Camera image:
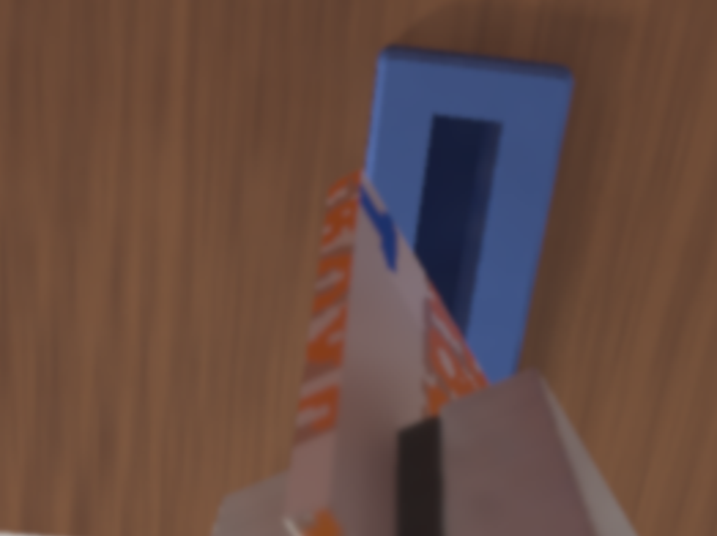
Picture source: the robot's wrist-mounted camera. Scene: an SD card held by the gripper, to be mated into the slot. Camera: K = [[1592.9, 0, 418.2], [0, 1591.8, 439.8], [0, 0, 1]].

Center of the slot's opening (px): [439, 308]
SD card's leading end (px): [443, 337]
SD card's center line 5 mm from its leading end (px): [443, 381]
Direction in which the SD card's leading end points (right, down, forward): [0.01, -0.56, 0.83]
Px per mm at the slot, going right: 15.8
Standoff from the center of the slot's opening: 5.2 mm
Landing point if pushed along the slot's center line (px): [442, 292]
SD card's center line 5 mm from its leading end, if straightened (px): [444, 383]
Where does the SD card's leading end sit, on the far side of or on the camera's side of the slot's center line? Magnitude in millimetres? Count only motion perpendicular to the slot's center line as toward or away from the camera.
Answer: Camera's side, 1.2 mm
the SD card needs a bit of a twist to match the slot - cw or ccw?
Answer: cw
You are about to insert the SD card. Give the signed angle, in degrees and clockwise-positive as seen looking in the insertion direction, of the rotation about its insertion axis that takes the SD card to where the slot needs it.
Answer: +35.1°
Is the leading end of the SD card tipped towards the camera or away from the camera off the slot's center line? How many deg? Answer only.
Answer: Away, 2.3 degrees
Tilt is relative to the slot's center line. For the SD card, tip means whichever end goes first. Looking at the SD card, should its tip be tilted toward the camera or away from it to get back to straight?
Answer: toward
